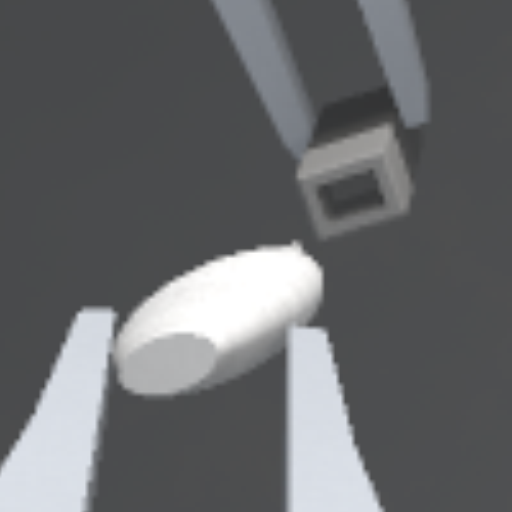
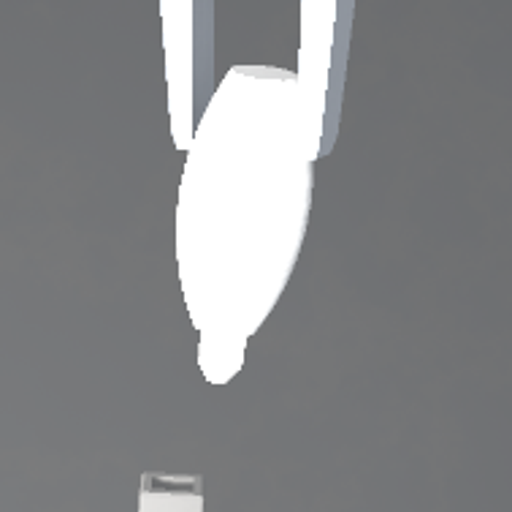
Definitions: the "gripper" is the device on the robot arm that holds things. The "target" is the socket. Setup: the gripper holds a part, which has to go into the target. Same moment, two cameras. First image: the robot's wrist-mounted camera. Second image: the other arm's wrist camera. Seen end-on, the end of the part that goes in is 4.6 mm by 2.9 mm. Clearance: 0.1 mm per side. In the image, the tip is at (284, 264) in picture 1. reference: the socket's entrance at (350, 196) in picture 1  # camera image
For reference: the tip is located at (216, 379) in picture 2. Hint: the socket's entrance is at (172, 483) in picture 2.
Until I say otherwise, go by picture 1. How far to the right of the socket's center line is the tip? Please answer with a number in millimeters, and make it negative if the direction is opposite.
-3.1
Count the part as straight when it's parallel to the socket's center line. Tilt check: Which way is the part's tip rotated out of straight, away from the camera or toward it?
The tip is rotated 3.8° away from the camera.
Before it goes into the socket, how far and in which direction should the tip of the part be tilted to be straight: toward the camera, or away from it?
3.8° toward the camera
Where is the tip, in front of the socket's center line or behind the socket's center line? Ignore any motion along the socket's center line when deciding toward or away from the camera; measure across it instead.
behind
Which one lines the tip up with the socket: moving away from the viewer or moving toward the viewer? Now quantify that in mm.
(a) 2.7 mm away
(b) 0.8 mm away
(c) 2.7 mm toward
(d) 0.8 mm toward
c
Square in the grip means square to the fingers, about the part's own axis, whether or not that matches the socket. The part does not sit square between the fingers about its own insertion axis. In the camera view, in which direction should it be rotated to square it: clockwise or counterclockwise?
Clockwise
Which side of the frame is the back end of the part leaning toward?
Left
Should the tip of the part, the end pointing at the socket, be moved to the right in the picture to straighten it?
No
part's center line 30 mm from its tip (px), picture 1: (183, 350)
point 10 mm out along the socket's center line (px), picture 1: (339, 232)
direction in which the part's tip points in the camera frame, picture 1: [0.24, -0.23, 0.94]
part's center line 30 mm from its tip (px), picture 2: (258, 113)
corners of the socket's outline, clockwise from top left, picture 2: (152, 475), (194, 478), (193, 491), (151, 488)
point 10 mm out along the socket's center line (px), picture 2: (177, 403)
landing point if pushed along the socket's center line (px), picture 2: (208, 484)
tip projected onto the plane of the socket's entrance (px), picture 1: (301, 215)
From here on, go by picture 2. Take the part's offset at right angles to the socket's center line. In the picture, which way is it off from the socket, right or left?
right
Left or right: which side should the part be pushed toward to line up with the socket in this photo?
left
